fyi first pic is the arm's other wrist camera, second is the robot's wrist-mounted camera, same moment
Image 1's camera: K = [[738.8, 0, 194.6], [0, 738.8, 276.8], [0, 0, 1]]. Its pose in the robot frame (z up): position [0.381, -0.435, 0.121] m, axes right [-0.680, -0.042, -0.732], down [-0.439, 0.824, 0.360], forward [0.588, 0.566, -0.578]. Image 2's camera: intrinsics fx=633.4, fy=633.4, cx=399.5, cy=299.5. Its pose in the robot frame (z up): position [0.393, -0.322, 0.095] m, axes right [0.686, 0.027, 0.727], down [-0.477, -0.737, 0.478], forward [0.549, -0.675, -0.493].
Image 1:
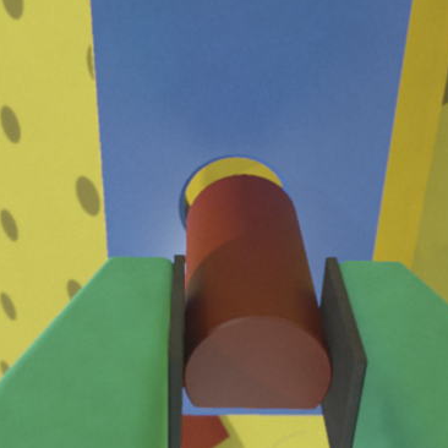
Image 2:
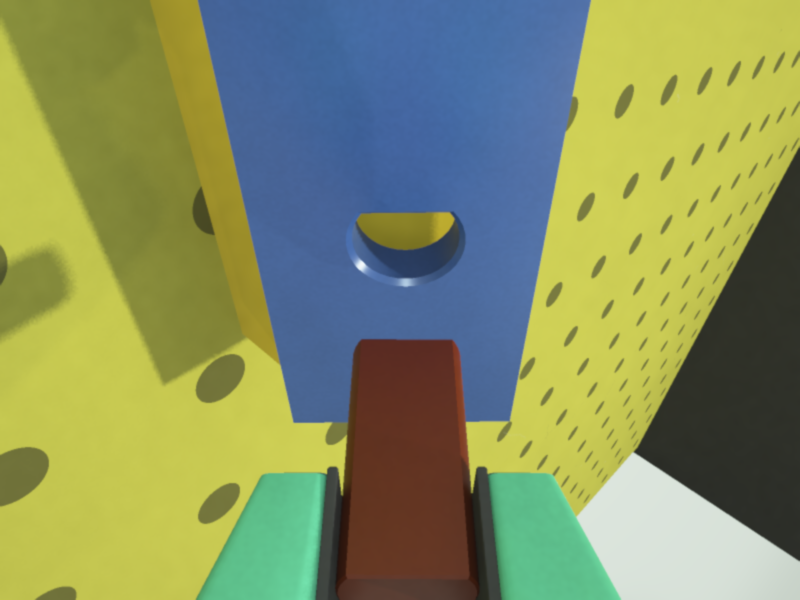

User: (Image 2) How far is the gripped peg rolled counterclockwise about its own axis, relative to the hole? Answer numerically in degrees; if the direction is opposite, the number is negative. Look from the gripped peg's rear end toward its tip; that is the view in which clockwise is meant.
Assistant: -1
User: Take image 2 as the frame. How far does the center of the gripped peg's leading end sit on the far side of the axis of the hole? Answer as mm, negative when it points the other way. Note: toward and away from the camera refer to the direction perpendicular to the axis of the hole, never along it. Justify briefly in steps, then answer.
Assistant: Image 2: tip at (406, 358), hole at (405, 242)
Image 1: tip at (241, 223), hole at (235, 207)
Let g be the gap along the axis, d the offset away from image 2's camera, and s the offset to the right in image 2
s ≈ 0.0 mm
In image 2 it looks 15.6 mm out along the axis: 0.64 g + 0.77 d = 15.6
In image 1 it looks 2.2 mm out along the axis: 0.45 g - 0.89 d - 0.09 s = 2.2
Solving: g = 17.0 mm, d = 6.1 mm
Answer: +6.1
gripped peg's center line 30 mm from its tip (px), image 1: (257, 370)
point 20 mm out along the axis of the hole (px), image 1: (240, 275)
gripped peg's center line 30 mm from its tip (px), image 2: (407, 583)
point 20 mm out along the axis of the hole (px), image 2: (406, 345)
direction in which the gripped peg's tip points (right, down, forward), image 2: [0.01, -0.70, 0.72]
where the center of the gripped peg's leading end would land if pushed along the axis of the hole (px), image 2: (405, 273)
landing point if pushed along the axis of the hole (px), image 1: (236, 170)
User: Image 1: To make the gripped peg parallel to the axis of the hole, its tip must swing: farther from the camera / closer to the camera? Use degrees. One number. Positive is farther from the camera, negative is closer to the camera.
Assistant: +1
